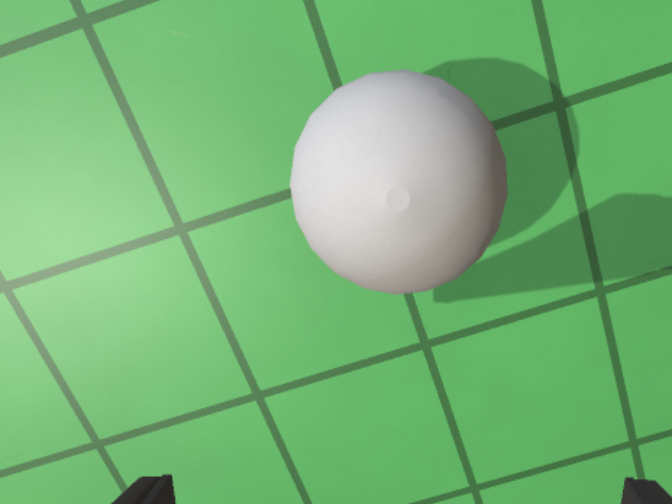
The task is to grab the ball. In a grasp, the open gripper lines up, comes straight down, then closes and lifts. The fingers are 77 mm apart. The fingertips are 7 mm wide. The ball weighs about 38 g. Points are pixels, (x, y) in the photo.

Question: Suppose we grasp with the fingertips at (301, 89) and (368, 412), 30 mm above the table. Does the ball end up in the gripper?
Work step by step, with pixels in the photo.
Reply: Way in: clear.
The fingers overlap it by 15 mm from their tips.
They only catch its edge, so the first finger pushes it aside.
Answer: No
